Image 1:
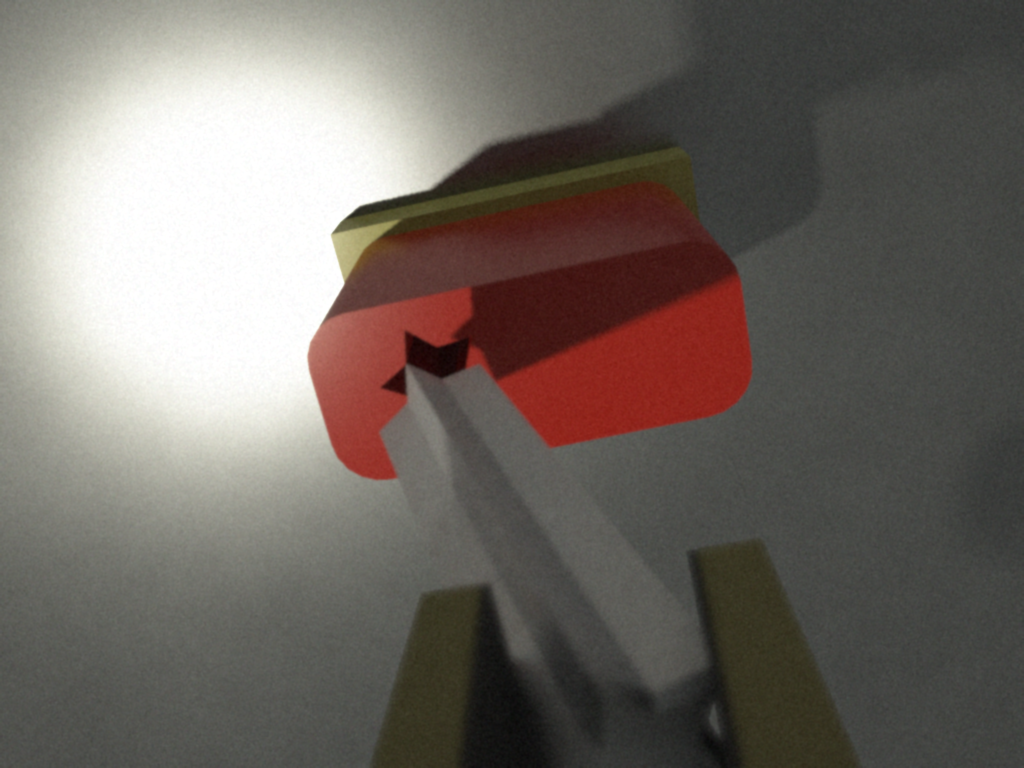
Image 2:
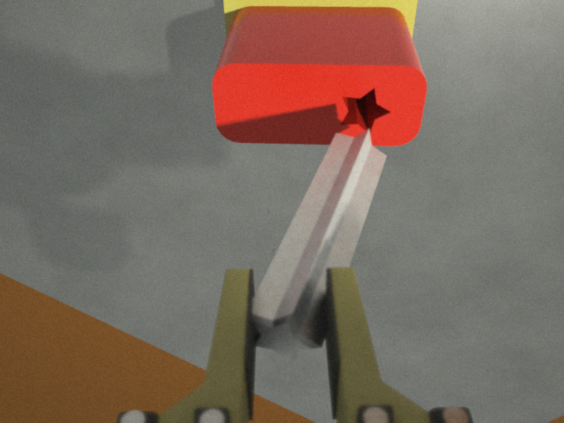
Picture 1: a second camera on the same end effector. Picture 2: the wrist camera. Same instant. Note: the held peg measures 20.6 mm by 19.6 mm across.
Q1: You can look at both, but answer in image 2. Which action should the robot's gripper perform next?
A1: Swing the held peg's tail end 15° right and 3° farther from the camera, pivoting on its tip. Shift the held peg 3.5 mm right and 1.9 mm closer to the camera. Then push it straight in.
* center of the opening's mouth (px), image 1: (434, 376)
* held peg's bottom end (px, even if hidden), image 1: (438, 410)
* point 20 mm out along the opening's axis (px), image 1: (426, 416)
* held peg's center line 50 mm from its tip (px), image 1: (516, 538)
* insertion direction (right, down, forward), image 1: [0.00, -0.36, 0.93]
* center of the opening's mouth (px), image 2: (363, 111)
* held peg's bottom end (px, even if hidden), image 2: (358, 149)
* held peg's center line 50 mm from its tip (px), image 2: (323, 232)
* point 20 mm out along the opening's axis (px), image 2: (366, 137)
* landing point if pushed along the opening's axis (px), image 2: (355, 116)
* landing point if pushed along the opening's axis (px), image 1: (447, 361)
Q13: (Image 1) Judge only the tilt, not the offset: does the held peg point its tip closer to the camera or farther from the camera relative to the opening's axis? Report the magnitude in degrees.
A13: farther, 6°
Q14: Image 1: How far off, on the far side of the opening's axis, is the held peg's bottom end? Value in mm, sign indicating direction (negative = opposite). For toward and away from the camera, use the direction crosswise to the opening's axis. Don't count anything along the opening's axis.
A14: -3.5
